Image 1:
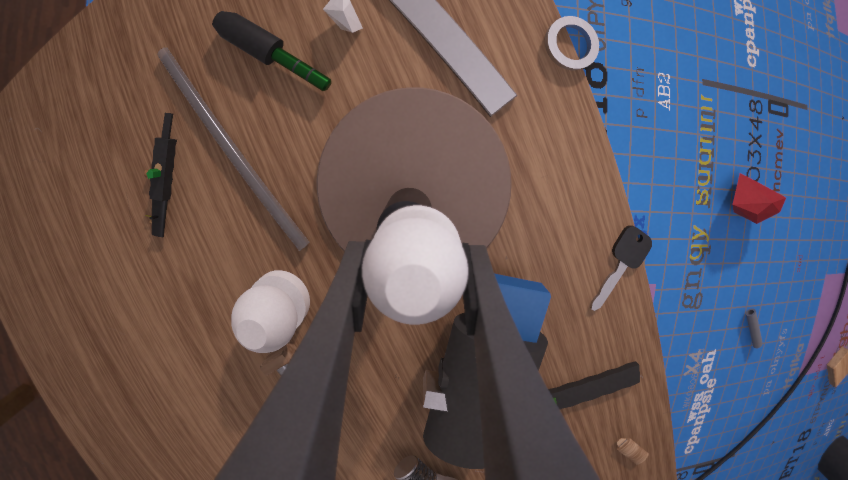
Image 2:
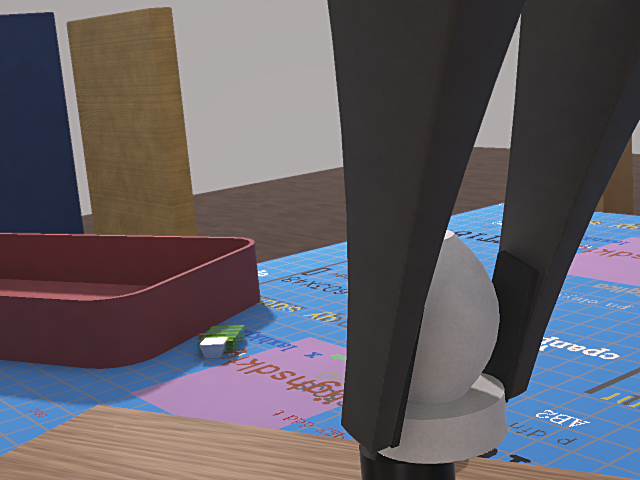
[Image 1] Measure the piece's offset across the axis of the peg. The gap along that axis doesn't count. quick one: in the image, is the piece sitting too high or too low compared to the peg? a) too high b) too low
b

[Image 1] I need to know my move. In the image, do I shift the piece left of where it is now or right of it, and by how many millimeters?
Left of it, 3.7 mm

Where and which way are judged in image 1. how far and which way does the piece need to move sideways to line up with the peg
3.7 mm left

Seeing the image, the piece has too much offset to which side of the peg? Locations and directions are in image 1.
The right
